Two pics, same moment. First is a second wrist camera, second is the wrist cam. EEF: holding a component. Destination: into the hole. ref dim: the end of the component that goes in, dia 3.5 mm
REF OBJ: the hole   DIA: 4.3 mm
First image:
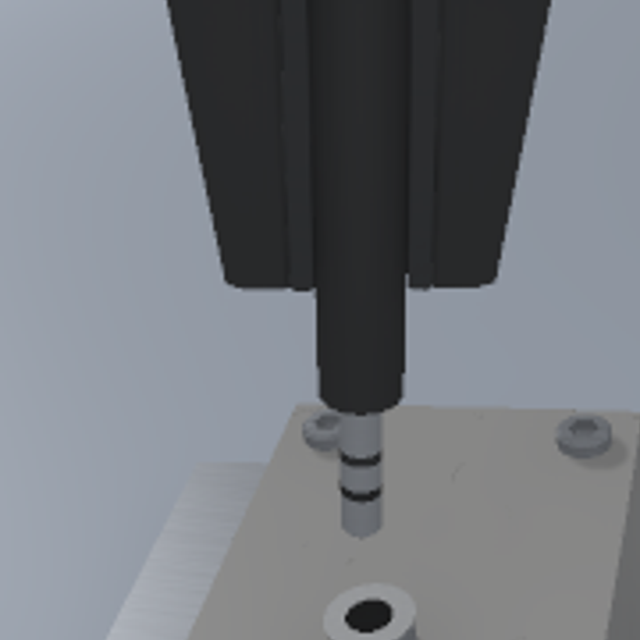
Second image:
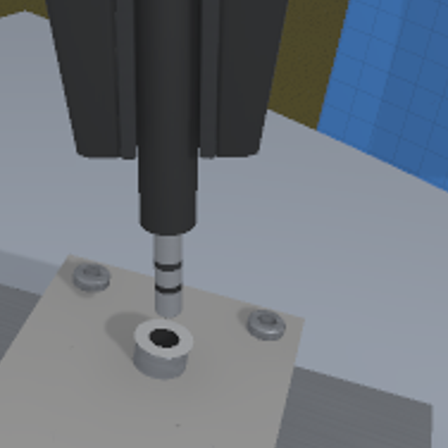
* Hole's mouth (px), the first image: [369, 615]
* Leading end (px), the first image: [361, 528]
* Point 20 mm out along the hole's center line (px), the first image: [329, 431]
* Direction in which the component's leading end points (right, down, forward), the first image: [0.01, 0.75, 0.67]
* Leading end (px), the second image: [168, 312]
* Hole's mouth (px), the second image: [164, 338]
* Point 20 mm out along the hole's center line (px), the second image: [188, 213]
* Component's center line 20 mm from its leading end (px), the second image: [167, 177]
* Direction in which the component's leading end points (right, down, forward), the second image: [0.01, 0.75, 0.67]
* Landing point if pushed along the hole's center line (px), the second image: [160, 353]
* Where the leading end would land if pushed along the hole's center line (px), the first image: [374, 588]

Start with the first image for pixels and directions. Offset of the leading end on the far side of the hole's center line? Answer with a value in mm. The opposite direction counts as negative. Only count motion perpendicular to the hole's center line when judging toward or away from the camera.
+3

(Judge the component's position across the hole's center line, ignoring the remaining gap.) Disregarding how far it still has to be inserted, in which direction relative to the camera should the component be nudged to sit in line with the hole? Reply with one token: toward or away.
toward

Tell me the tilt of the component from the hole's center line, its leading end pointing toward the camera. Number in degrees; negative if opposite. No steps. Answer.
0
